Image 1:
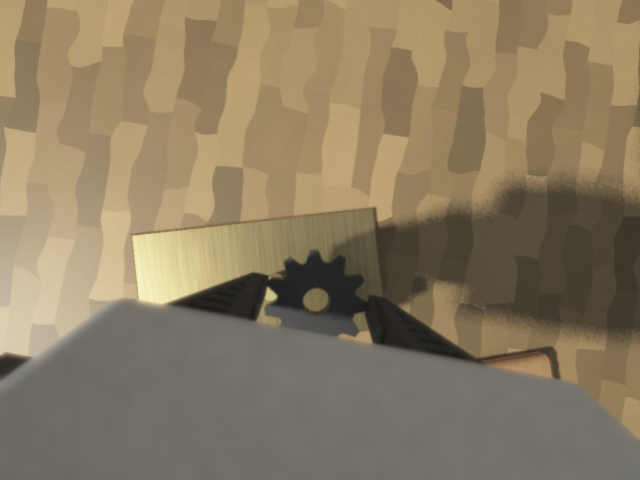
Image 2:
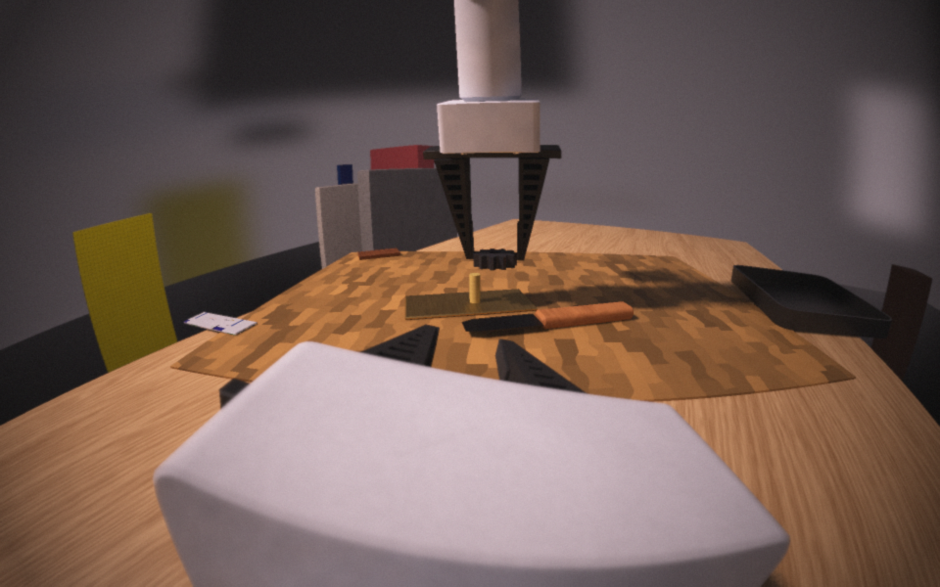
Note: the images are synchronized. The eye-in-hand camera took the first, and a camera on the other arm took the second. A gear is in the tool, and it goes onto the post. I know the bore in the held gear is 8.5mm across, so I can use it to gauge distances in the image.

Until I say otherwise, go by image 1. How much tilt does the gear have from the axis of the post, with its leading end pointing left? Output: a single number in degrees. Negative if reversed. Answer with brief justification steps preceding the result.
Leading end at [315, 298]
10 mm back along its center line: [316, 302]
If it were straight, that would be at [316, 302]
The difference has a component of 0.0 px right
At about 3.21 px/mm, that's 0.0 / 3.21 = 0.0 mm
Its rear end leans asin(0.0 / 10) = 0° that way
So: 0

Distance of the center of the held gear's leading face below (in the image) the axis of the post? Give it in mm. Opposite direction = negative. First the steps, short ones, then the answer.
Leading end at [315, 298], post at [271, 288]
Gap along the axis ≈ 7.4 mm
Pushed straight on, it lands at [314, 295]
Its miss has a component of 7.3 px toward the bottom of the picture
Scale that way ≈ 2.86 px/mm
Offset = 7.3 / 2.86 = 2.6 mm
So: 2.6
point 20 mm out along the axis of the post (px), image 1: [267, 295]
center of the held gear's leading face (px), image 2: [495, 265]
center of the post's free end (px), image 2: [474, 274]
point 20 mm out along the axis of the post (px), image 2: [474, 248]
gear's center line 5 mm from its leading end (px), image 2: [495, 258]
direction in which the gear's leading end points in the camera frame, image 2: [0.01, 0.95, 0.31]
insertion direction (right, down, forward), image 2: [0.01, 0.95, 0.31]
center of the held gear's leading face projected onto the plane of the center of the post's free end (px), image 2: [495, 274]

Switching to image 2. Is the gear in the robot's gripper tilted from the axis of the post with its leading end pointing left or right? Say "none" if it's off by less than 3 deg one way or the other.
none

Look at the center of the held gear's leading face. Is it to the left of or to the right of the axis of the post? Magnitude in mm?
15.3 mm right

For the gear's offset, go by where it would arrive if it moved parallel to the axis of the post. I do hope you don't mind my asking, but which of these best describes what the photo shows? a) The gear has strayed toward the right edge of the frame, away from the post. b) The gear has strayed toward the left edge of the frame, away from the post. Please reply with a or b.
a
